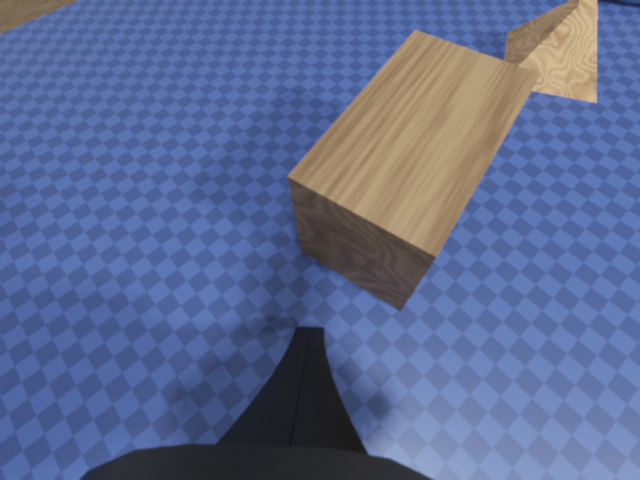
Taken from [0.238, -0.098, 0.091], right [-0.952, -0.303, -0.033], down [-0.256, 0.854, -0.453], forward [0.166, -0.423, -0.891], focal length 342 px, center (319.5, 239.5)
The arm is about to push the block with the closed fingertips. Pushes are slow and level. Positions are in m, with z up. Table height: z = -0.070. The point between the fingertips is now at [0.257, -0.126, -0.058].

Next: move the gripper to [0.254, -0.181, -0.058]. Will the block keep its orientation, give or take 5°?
No.

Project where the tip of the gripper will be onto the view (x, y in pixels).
[350, 224]

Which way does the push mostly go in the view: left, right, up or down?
up

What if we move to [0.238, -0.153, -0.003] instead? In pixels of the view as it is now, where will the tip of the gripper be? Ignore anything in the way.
[382, 226]
